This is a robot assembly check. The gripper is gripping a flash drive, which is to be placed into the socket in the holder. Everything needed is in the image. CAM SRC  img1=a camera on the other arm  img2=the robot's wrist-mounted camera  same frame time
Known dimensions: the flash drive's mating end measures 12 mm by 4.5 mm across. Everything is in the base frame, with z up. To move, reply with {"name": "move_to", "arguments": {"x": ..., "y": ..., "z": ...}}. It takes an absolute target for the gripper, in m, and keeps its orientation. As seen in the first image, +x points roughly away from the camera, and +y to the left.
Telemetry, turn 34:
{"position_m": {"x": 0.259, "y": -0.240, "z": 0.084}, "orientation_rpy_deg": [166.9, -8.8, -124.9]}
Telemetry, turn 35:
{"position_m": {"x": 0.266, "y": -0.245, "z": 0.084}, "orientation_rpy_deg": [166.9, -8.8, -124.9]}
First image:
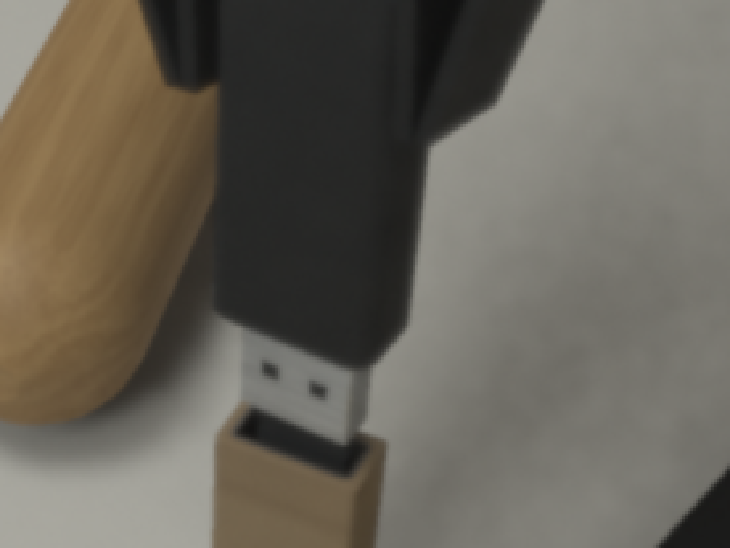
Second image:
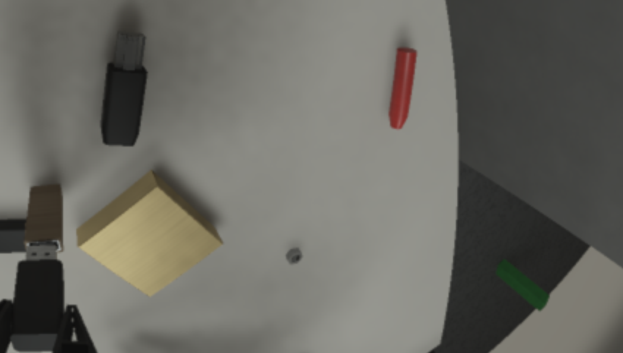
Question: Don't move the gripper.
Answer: {"name": "move_to", "arguments": {"x": 0.266, "y": -0.245, "z": 0.084}}

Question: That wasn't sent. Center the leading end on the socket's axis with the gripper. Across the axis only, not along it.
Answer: {"name": "move_to", "arguments": {"x": 0.265, "y": -0.245, "z": 0.084}}
